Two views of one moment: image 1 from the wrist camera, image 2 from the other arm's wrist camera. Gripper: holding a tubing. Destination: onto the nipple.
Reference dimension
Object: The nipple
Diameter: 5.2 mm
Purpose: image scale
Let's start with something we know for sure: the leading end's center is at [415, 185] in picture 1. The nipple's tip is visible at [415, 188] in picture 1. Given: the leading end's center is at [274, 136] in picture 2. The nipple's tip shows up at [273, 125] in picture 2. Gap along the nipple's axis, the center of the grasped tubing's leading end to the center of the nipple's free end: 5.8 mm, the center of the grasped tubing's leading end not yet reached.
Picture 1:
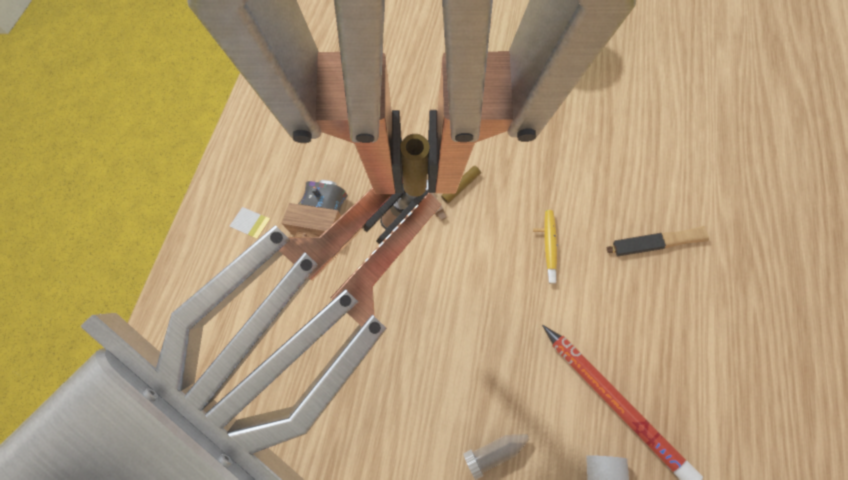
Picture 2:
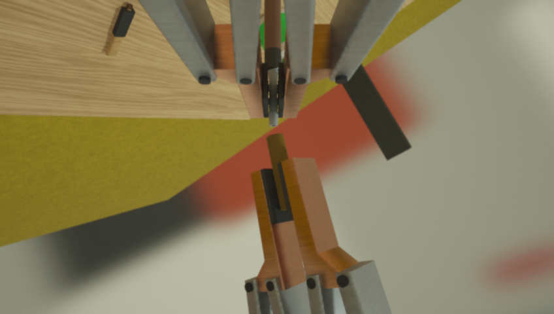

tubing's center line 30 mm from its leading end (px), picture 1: [414, 155]
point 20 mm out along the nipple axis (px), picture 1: [425, 175]
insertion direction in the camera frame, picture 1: [-0.20, 0.13, 0.97]
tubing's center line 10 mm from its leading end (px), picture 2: [278, 155]
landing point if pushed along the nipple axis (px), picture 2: [274, 125]
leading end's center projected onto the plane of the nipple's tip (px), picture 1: [412, 189]
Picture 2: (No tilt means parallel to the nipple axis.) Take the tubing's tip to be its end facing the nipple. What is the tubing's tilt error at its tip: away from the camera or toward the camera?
The tip is off by 3.4° away from the camera.
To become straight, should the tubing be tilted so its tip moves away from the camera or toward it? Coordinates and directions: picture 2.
It should be tilted so its tip moves toward the camera.
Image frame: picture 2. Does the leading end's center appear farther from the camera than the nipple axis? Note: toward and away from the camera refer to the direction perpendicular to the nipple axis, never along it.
no
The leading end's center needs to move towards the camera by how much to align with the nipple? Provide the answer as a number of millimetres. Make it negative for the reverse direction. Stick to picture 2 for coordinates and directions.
-1.0
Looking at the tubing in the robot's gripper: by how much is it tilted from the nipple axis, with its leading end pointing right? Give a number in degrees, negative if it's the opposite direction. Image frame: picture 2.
-11.2
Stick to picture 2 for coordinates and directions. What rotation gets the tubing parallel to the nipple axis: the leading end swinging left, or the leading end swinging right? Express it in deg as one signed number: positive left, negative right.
-11.2
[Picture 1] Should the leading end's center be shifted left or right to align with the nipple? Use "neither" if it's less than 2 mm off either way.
neither
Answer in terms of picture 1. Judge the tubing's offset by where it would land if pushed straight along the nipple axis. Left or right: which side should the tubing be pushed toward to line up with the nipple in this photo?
right
